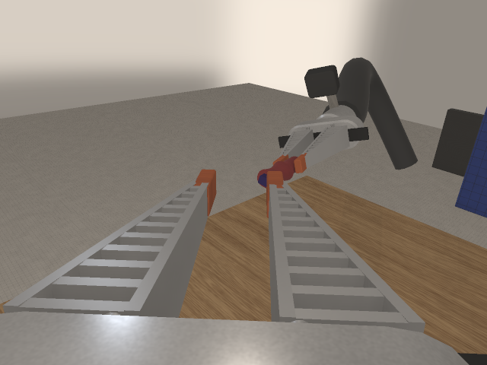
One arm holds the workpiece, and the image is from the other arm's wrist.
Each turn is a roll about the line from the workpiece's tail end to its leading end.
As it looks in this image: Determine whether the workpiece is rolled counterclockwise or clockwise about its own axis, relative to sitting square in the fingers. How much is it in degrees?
29.7 degrees clockwise
